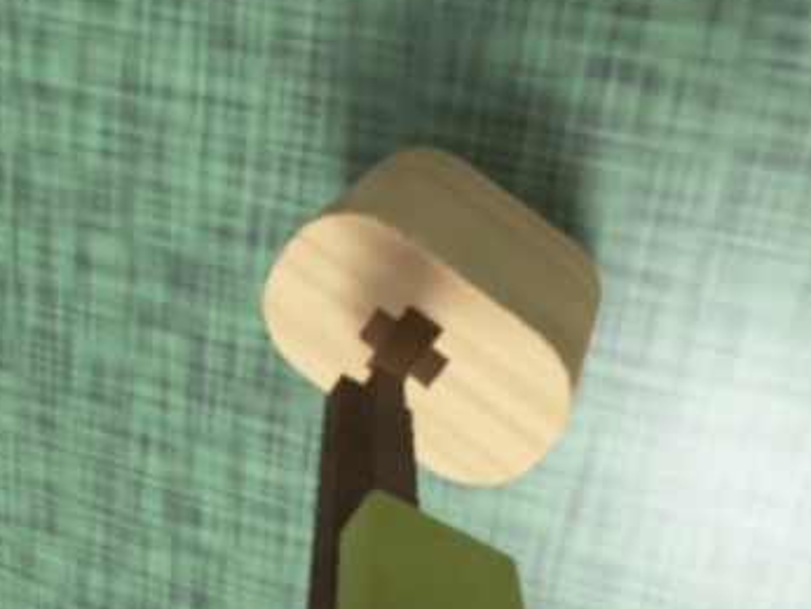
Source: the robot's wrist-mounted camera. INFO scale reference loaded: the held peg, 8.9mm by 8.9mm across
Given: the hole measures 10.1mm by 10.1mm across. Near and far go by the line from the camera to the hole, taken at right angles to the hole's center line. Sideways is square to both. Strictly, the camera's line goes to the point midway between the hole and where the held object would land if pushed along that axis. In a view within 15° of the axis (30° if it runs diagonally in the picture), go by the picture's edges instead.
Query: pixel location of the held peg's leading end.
(368, 403)
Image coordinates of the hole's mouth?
(403, 348)
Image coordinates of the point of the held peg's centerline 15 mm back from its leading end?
(368, 484)
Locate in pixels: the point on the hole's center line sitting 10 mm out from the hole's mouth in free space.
(376, 387)
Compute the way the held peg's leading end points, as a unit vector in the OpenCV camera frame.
[-0.02, -0.35, 0.94]
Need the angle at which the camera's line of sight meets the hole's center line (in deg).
30°
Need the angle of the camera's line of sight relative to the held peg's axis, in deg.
30°
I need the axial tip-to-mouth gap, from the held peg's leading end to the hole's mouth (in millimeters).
8.5 mm
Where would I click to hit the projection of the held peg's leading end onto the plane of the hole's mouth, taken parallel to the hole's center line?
(392, 370)
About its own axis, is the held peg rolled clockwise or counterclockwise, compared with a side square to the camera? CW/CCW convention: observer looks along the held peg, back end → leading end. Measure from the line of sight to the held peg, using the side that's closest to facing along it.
clockwise
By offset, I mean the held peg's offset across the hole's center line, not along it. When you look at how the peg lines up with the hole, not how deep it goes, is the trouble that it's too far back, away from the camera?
Yes
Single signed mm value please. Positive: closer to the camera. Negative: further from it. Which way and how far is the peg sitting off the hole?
-3.2
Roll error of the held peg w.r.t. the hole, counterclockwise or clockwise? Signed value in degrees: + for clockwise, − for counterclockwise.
-1
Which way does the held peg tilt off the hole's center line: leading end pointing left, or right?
left
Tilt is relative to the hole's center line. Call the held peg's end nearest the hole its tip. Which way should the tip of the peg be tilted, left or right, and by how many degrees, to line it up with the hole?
Right, 16 degrees
